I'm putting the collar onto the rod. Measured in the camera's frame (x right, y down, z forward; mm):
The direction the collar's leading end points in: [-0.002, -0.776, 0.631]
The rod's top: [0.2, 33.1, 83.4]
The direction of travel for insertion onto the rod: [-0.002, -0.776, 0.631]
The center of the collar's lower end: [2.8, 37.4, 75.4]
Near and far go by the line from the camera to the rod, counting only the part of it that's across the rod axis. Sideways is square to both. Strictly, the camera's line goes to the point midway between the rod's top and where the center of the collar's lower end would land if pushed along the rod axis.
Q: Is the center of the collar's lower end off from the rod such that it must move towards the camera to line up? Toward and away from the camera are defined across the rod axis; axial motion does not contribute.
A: no
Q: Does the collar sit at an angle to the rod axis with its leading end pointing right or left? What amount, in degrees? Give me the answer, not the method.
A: 0 degrees
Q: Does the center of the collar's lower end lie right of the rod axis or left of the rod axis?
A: right
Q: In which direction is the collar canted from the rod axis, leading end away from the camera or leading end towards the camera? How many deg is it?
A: 0 degrees
